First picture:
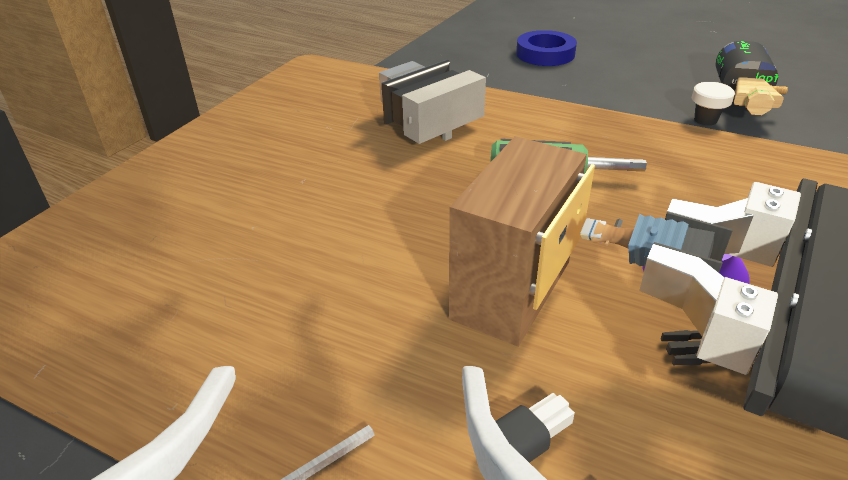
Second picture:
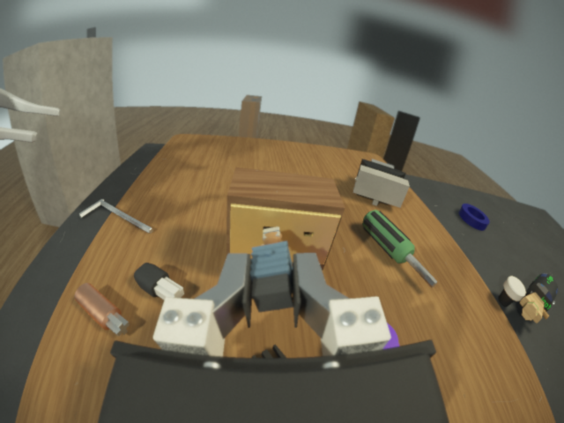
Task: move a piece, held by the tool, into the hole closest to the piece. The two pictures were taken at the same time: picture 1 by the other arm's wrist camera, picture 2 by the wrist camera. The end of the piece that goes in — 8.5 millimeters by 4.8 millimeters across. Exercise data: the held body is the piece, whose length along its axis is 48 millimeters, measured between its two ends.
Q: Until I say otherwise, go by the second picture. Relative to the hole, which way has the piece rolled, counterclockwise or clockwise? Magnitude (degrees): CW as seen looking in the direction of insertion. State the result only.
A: 19 degrees counterclockwise

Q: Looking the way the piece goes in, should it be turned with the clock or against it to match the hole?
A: With it

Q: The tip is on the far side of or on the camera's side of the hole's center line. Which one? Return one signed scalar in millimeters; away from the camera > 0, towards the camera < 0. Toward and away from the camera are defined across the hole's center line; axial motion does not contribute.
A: -6

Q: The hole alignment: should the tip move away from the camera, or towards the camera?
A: away

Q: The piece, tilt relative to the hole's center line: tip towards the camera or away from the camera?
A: away
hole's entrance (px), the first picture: [562, 235]
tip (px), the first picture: [583, 229]
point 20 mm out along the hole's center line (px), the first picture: [609, 249]
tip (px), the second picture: [272, 231]
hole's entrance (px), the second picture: [270, 230]
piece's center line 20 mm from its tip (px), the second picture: [272, 255]
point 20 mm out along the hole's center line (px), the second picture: [270, 255]
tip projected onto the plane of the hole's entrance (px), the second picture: [272, 221]
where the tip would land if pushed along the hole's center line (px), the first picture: [564, 223]

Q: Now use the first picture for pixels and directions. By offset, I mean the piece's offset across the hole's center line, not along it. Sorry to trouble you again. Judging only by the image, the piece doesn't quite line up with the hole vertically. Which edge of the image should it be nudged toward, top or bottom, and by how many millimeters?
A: Bottom, 5 mm
